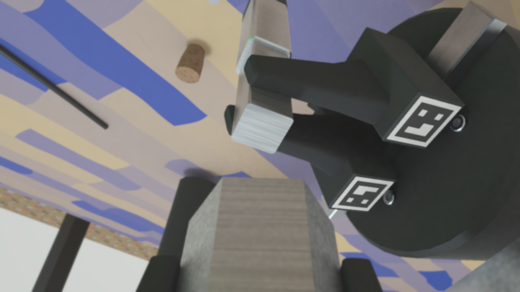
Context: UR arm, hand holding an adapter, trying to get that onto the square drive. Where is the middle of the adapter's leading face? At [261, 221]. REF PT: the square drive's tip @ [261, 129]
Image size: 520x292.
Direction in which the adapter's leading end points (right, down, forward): [0.02, -0.64, 0.77]
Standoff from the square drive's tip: 28.9 mm
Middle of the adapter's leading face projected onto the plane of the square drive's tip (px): [263, 135]
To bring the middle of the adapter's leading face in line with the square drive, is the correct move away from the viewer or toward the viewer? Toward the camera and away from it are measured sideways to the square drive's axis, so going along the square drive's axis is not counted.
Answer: Toward
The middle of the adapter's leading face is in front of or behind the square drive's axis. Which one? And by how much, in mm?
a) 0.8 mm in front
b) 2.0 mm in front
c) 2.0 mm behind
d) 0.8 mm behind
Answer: c
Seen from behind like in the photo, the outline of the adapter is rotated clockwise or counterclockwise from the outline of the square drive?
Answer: counterclockwise
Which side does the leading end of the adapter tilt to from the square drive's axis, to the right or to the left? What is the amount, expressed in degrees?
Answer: 0.0°
